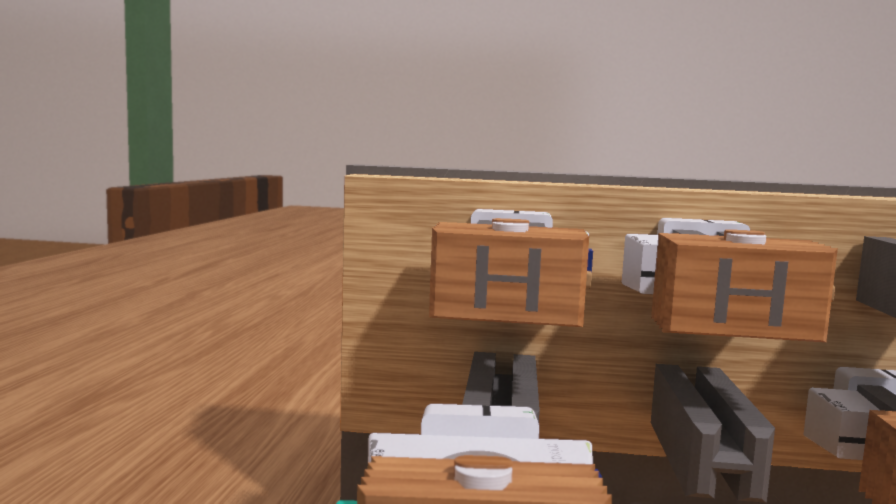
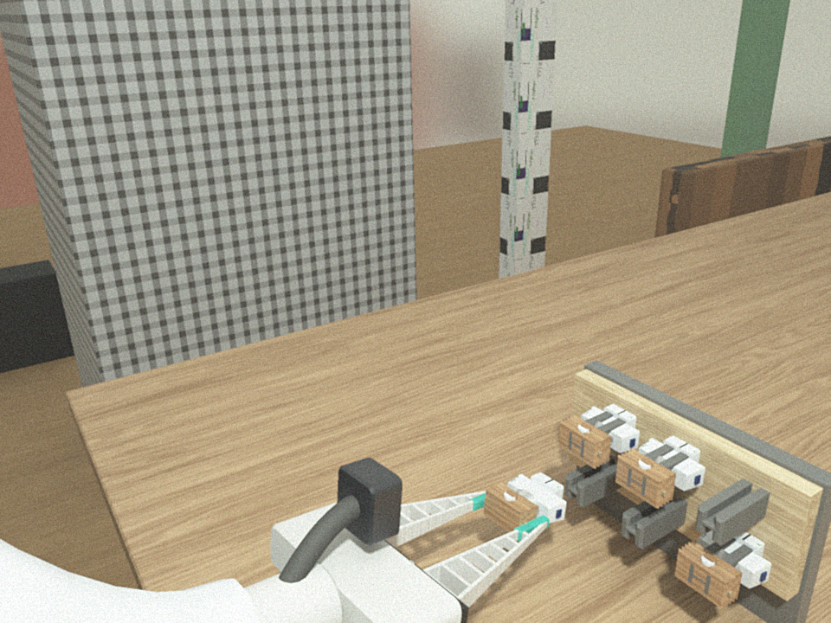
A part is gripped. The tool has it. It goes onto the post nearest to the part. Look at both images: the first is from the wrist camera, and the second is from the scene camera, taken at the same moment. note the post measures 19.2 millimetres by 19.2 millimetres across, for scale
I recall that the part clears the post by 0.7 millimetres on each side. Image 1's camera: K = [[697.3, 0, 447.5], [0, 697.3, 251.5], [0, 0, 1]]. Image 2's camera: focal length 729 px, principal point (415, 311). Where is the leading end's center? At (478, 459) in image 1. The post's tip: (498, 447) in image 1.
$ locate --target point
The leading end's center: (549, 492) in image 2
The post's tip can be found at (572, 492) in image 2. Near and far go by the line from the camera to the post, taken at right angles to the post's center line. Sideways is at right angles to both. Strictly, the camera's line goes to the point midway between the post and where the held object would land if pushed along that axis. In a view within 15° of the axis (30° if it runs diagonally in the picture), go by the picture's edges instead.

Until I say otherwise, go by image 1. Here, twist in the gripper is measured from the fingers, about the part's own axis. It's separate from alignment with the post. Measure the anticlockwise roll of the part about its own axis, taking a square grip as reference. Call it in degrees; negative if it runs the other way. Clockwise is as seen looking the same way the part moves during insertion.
0
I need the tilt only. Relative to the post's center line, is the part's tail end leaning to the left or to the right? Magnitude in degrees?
3° right
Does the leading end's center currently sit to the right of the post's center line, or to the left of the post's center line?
left
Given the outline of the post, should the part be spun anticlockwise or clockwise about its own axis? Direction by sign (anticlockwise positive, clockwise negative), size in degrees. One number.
-1
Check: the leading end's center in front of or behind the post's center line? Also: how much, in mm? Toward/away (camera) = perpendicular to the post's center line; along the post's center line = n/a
5.6 mm in front
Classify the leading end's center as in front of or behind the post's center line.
in front
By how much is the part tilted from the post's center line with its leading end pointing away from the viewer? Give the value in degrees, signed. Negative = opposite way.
8
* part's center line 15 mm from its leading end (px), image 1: (479, 483)
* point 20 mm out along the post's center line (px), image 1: (495, 485)
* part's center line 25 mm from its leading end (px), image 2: (526, 502)
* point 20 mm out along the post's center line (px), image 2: (553, 501)
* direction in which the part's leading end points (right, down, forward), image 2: [0.79, -0.14, 0.60]
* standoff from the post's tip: 20.4 mm
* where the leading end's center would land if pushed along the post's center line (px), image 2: (569, 483)
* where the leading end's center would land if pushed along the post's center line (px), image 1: (483, 423)
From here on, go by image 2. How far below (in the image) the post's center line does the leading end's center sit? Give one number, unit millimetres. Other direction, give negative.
-6.9
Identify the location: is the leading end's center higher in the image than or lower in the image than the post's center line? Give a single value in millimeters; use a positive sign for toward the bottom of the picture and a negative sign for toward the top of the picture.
-6.9
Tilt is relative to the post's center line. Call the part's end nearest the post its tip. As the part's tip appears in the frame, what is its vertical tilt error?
Tip tilted down
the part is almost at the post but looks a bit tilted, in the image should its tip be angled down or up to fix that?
its tip should be angled up.
